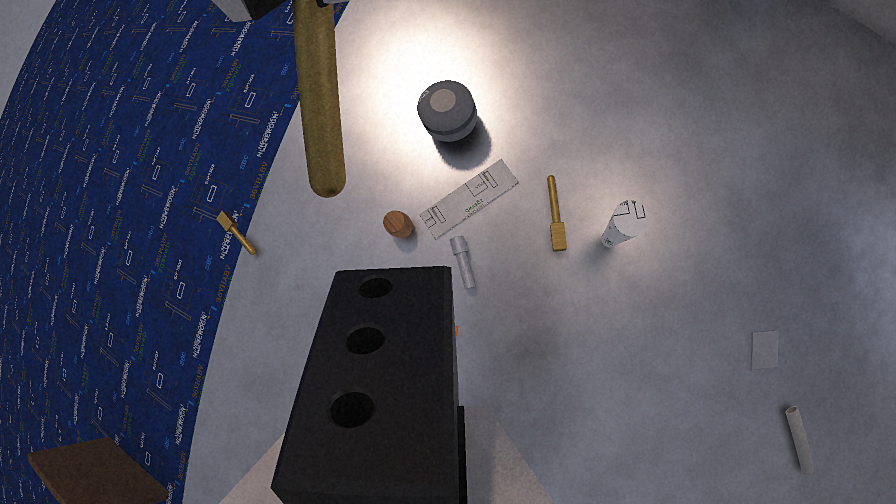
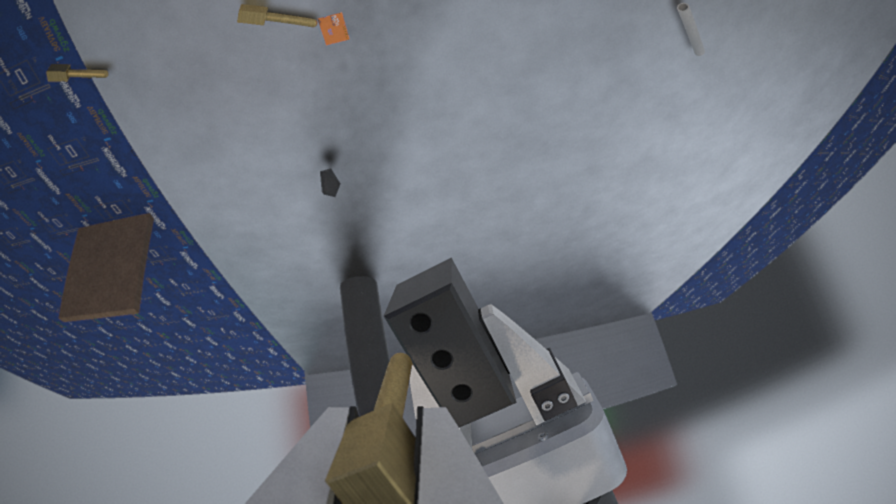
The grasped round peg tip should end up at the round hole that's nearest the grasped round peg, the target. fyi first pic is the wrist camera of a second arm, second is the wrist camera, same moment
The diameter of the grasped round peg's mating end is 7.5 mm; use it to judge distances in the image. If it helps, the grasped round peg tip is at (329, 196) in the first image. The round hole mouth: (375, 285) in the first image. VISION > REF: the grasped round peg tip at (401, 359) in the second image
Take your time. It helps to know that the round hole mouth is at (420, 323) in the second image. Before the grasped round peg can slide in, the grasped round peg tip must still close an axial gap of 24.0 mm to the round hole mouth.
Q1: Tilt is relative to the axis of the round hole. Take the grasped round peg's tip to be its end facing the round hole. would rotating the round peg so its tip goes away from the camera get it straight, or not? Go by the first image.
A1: yes
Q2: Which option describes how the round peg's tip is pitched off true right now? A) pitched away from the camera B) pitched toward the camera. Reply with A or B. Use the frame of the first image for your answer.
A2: B
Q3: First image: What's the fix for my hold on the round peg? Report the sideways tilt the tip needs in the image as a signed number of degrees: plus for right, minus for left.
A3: 3.6°
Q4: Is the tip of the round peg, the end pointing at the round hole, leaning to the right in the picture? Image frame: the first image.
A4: No
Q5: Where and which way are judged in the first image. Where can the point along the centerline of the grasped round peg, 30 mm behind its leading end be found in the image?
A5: (315, 47)
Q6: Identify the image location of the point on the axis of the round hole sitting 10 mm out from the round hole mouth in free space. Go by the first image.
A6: (368, 249)
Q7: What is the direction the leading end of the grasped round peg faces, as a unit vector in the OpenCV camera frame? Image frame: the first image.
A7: [0.01, 0.87, 0.49]
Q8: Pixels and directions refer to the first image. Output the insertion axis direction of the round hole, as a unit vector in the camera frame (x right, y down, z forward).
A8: [0.05, 0.84, 0.55]
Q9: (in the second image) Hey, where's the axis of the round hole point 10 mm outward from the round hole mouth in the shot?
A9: (418, 333)
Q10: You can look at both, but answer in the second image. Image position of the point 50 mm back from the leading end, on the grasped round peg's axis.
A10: (381, 441)
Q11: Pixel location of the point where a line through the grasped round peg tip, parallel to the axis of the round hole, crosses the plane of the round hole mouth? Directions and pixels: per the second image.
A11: (408, 332)
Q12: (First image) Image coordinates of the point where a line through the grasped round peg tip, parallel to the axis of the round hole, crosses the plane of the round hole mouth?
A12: (349, 289)
